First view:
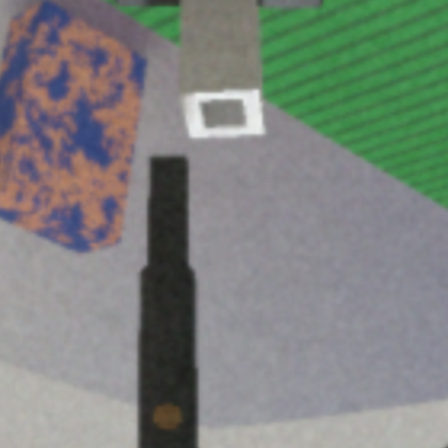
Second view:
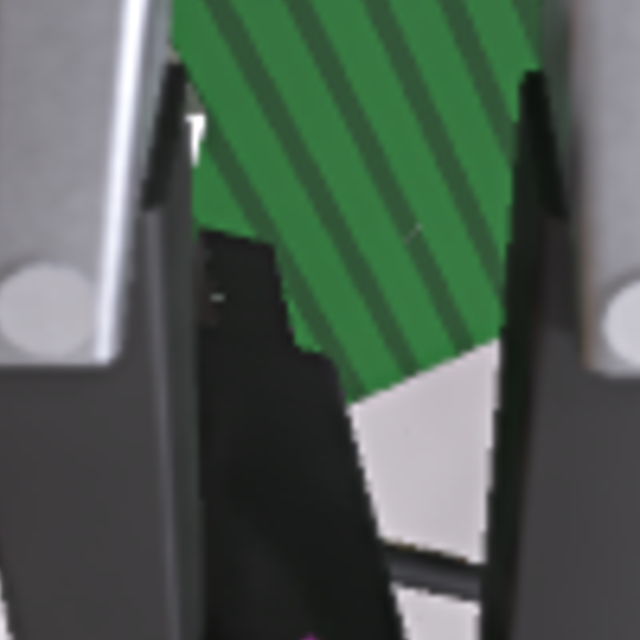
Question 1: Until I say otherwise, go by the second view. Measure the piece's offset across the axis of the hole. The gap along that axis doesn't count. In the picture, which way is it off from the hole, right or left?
right
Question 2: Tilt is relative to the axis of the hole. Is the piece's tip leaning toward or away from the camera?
It's leaning away from the camera.
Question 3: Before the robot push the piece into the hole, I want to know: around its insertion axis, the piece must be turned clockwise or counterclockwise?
Counterclockwise
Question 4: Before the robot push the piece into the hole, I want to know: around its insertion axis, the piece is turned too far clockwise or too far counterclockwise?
Too far clockwise
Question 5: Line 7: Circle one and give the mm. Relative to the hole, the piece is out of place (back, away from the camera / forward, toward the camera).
Back, away from the camera, 11.0 mm
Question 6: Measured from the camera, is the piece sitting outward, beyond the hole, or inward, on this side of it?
Outward
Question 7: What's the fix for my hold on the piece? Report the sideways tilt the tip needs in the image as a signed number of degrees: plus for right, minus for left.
-7°
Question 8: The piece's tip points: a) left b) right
b
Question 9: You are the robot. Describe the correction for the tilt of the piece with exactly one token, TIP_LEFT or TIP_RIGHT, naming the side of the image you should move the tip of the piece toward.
TIP_LEFT
